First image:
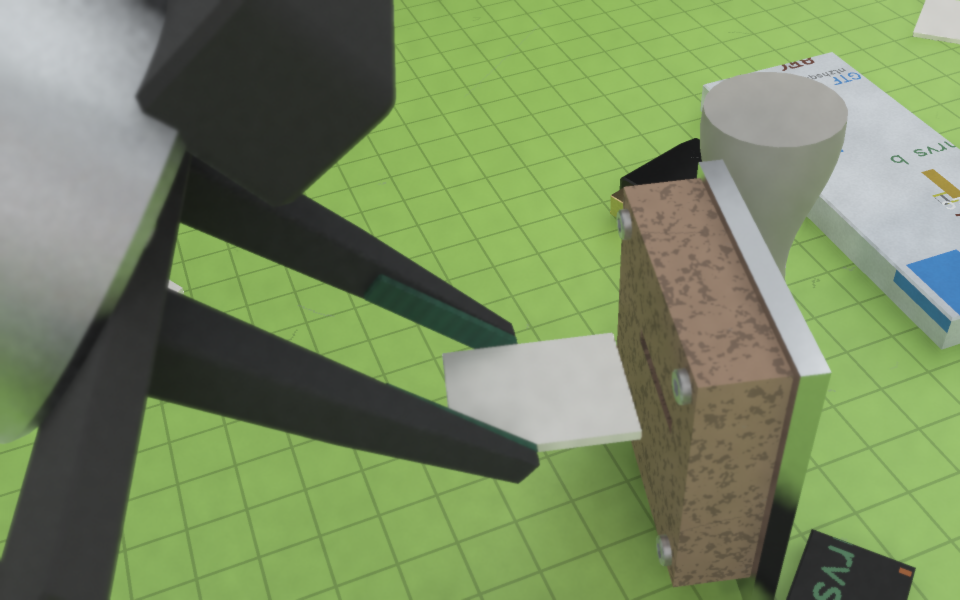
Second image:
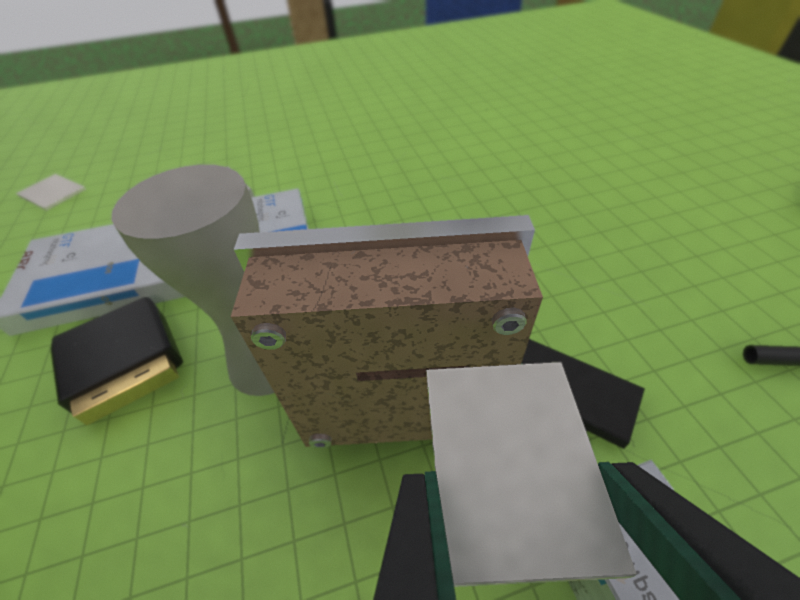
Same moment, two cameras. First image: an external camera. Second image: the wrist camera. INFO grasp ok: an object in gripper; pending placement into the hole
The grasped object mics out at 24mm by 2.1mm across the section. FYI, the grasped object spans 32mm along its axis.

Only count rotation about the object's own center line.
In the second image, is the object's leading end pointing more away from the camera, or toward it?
Away
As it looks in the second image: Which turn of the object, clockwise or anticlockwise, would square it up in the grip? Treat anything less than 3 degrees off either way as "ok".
ok
